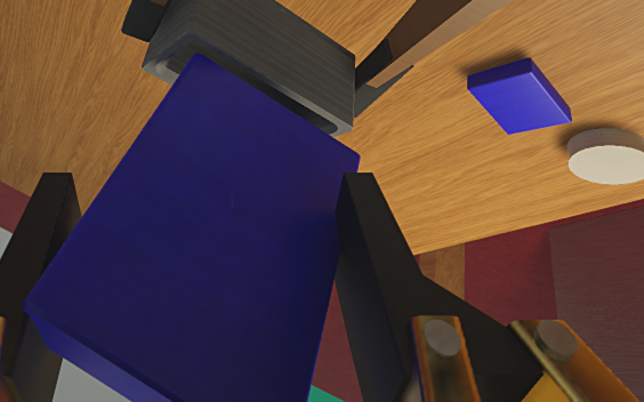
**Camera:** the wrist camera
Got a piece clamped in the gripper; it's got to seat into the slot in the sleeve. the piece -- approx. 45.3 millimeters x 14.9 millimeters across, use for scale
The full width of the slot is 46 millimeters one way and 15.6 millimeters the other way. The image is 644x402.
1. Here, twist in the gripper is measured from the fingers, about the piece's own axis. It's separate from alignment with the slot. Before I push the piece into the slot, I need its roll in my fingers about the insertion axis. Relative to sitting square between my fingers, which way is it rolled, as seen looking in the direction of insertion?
Clockwise
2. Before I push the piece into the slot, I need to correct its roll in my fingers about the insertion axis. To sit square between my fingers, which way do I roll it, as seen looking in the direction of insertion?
Counterclockwise
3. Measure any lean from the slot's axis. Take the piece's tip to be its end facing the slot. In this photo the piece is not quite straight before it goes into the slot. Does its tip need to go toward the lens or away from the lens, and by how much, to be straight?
Toward the lens, 14°
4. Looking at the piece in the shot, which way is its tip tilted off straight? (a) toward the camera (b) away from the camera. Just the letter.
b
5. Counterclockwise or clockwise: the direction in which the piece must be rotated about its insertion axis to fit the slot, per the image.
clockwise
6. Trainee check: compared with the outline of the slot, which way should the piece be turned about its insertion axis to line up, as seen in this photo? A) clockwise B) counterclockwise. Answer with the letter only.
A
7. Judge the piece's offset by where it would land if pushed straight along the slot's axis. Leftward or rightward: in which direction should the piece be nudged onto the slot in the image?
Leftward
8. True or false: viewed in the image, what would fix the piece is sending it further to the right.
False
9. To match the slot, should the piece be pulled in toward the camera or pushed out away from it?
Pushed out
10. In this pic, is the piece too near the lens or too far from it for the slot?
Too near
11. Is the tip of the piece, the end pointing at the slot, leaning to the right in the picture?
Yes
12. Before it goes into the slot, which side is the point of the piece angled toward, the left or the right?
It's angled toward the right.
